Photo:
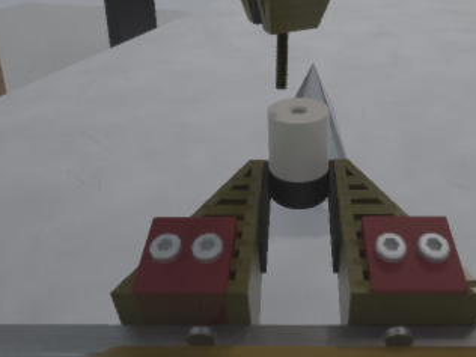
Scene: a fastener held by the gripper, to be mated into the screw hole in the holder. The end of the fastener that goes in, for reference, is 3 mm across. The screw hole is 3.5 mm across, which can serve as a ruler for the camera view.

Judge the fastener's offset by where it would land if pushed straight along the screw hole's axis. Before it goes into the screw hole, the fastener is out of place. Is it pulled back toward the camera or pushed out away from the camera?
Pushed out

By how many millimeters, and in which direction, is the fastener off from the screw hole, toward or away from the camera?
2.2 mm away from the camera

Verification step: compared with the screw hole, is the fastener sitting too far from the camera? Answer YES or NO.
YES

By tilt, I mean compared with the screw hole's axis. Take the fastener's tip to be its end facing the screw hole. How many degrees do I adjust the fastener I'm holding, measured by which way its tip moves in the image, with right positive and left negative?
3°

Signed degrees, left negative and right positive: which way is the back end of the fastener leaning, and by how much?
+3°

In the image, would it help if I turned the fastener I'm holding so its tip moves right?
Yes

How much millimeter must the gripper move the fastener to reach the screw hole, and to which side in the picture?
4.1 mm to the right

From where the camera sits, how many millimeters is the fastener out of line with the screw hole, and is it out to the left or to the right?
4.1 mm, to the left
